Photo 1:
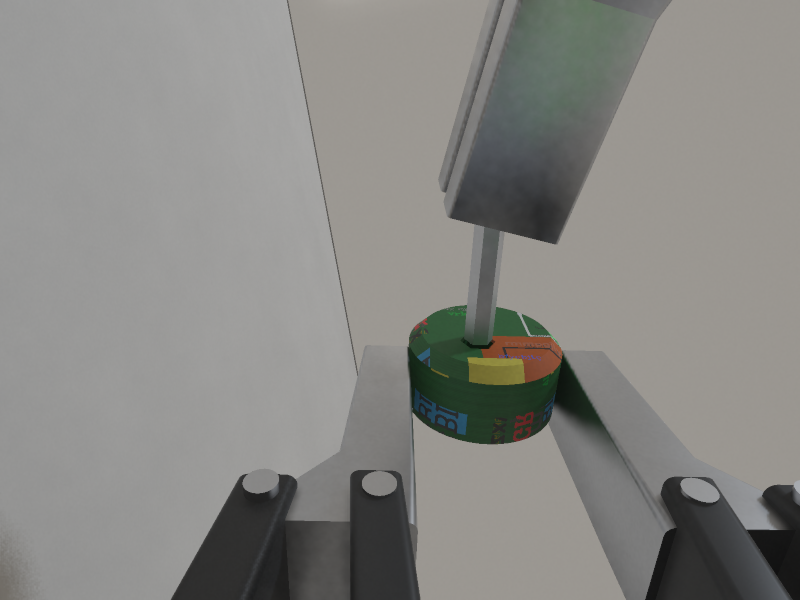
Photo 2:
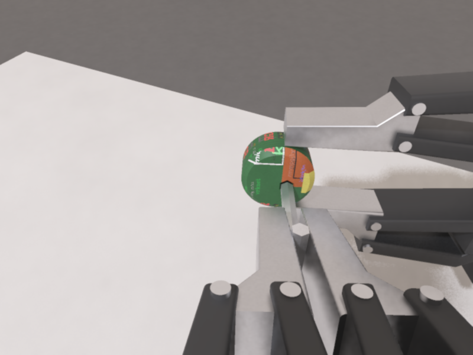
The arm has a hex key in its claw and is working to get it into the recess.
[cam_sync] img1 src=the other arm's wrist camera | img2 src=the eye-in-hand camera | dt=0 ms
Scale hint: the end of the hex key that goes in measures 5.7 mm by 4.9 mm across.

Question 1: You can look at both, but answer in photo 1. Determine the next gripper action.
It's lined up and straight, so push it straight in.

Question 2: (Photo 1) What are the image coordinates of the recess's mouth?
(477,341)

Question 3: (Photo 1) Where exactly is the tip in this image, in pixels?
(478,340)

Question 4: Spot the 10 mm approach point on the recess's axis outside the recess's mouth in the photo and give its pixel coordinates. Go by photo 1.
(482,295)

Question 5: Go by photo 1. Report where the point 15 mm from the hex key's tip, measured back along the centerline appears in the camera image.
(485,270)

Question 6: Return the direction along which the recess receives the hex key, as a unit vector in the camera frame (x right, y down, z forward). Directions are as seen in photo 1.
[-0.03, 0.91, 0.42]

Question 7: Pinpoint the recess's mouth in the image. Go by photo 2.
(286,186)

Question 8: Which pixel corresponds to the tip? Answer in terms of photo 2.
(286,186)

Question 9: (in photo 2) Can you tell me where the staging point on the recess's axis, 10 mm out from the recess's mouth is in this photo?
(288,201)

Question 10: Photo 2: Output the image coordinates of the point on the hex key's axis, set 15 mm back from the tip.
(289,210)

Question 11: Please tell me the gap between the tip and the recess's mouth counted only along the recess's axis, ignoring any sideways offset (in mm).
0.2

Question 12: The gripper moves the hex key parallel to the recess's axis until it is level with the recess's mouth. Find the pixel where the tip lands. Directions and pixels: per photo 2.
(286,186)

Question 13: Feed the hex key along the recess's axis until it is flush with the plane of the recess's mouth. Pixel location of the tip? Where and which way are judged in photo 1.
(477,341)
